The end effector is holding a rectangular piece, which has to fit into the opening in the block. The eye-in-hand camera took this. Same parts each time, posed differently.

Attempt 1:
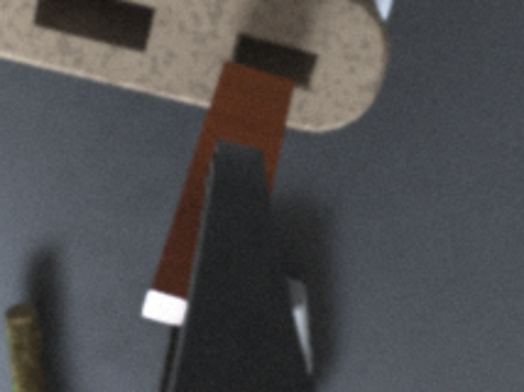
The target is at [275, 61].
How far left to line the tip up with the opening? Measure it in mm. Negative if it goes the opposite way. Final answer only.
-3.6
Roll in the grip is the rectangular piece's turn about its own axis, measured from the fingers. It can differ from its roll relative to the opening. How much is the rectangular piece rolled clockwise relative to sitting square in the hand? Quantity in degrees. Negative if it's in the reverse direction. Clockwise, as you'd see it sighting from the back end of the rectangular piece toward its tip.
1
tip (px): [256, 81]
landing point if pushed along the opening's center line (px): [256, 74]
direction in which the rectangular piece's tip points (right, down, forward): [0.16, -0.57, 0.80]
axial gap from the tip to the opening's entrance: 3.3 mm

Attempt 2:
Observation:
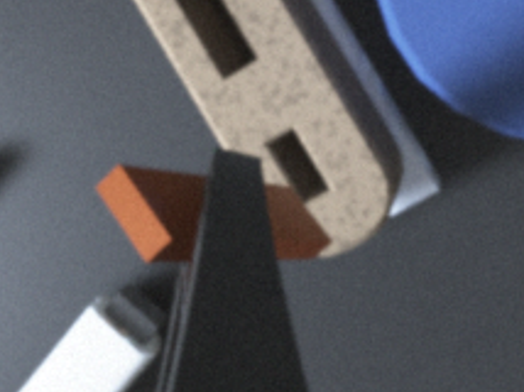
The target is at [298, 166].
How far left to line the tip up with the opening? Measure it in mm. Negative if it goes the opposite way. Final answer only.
5.0
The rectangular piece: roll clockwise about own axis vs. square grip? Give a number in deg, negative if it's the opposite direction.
21
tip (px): [302, 222]
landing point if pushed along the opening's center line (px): [322, 190]
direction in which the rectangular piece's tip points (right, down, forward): [0.46, 0.14, 0.88]
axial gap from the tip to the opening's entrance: 24.3 mm

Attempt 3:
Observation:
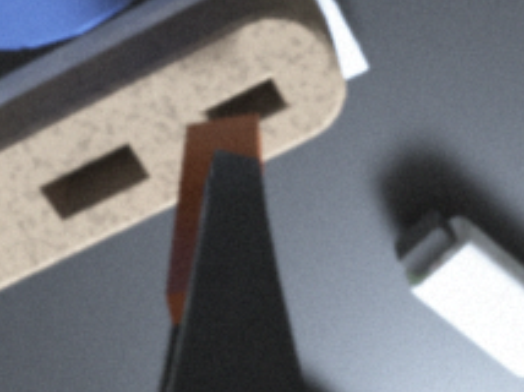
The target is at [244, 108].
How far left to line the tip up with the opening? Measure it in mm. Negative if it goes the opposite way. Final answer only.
-4.0
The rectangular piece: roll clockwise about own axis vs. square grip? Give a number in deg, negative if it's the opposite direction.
-24
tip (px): [224, 130]
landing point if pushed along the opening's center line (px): [224, 112]
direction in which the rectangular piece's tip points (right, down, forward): [0.00, -0.37, 0.93]
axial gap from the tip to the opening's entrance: 7.9 mm

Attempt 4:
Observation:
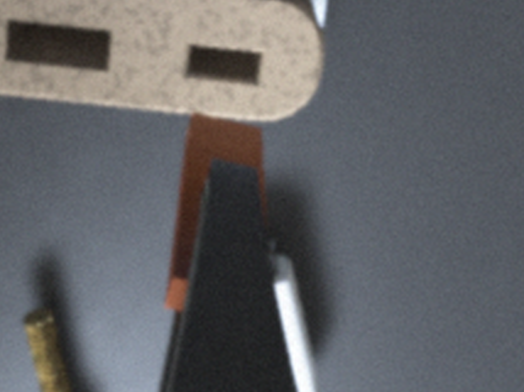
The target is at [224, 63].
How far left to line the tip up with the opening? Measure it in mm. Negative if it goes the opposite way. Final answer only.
-1.0
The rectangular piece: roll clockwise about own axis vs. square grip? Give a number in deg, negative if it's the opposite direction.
0
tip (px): [223, 131]
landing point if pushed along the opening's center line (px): [221, 85]
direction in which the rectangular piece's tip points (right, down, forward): [0.00, -0.37, 0.93]
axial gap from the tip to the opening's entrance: 22.8 mm

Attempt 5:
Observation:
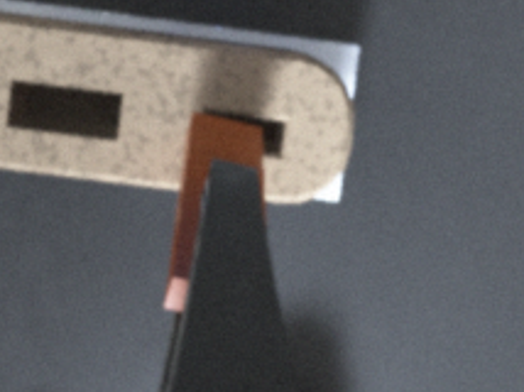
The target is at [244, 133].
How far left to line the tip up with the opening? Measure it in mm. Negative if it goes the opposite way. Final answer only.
-3.9
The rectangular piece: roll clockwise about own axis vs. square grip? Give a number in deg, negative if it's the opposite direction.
0
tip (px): [223, 131]
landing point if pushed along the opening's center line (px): [223, 130]
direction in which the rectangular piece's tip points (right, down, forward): [0.00, -0.37, 0.93]
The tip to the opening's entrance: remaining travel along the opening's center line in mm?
Can't tell exactly from nearly end-on: roughly 0 to 4 mm. A side view would settle it.

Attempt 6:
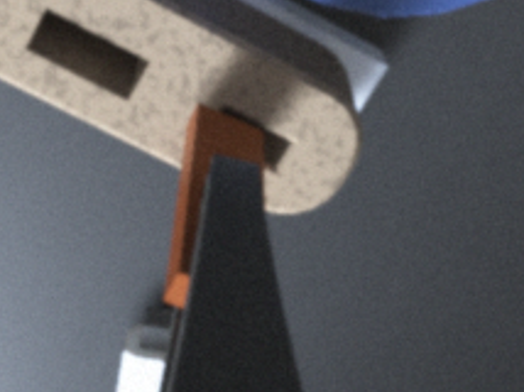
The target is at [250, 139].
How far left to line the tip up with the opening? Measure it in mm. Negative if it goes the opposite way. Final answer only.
-4.7
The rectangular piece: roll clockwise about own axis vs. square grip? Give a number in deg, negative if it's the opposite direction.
11
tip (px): [225, 127]
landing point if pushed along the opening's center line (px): [225, 127]
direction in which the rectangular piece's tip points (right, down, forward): [0.01, -0.39, 0.92]
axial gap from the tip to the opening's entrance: 0.2 mm

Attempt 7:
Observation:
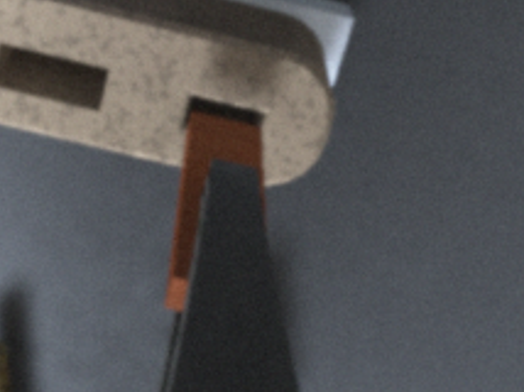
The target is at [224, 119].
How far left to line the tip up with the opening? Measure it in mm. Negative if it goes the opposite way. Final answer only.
0.0
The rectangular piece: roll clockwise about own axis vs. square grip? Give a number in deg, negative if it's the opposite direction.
0
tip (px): [223, 131]
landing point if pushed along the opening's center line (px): [224, 119]
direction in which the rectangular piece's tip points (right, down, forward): [0.00, -0.37, 0.93]
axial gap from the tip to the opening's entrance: 5.2 mm

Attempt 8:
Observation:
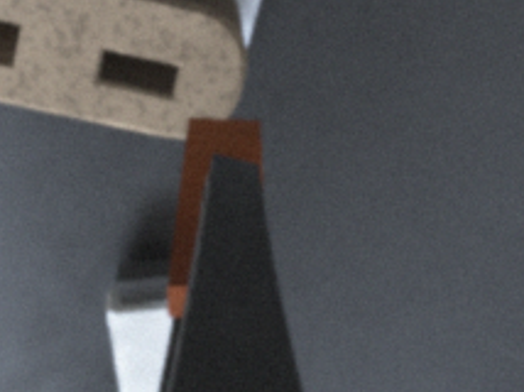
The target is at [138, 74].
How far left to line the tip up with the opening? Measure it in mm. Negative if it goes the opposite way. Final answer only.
16.2
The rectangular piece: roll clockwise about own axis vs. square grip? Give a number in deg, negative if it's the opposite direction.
-12
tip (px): [224, 130]
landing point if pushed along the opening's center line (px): [221, 107]
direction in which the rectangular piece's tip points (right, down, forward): [0.00, -0.37, 0.93]
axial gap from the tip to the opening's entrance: 10.9 mm
